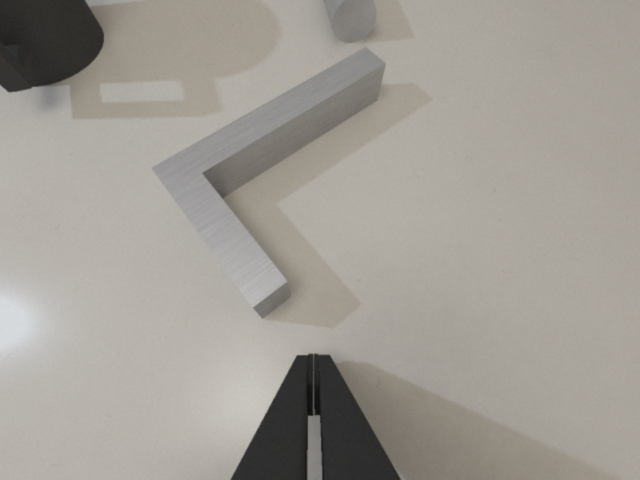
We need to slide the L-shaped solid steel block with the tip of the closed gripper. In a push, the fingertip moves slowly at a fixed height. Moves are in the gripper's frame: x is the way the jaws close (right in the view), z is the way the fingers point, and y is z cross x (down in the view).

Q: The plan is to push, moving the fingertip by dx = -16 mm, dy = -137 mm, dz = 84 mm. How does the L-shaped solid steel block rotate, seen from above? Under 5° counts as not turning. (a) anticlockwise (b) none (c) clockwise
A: a

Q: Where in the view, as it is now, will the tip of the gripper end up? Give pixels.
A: (284, 81)

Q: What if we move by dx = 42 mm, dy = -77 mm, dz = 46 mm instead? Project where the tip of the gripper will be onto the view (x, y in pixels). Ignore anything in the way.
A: (393, 179)
